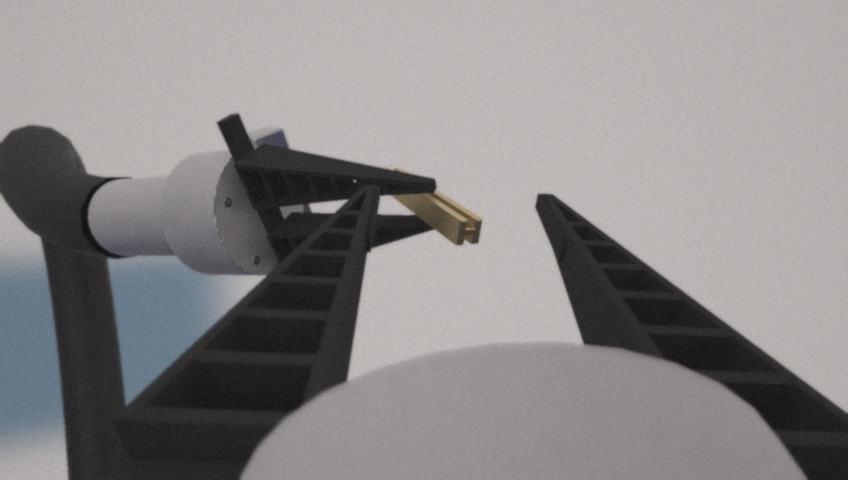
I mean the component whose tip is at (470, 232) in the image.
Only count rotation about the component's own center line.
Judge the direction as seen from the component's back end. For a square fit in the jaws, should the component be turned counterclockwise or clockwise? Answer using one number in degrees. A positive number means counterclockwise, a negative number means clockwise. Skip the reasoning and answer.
-21

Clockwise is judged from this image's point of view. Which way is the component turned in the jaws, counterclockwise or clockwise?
Clockwise

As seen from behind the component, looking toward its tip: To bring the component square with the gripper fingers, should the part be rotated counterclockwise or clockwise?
Clockwise
